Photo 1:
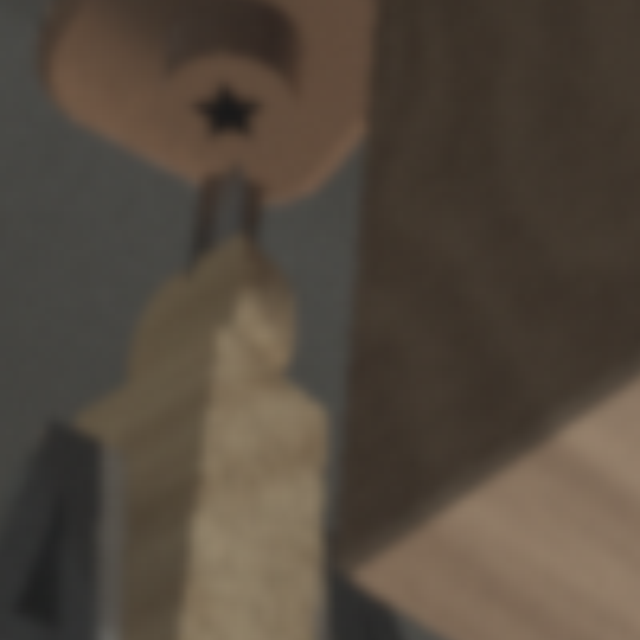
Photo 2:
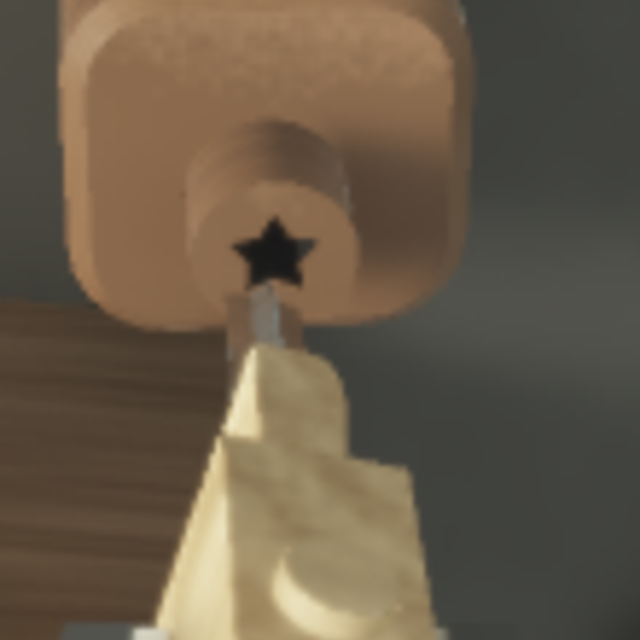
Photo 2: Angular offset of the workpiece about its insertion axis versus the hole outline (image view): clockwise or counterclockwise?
clockwise
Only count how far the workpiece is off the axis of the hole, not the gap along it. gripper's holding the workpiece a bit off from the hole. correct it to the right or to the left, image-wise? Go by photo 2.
to the right
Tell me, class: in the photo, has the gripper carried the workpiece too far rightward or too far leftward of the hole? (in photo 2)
It has carried it too far leftward.
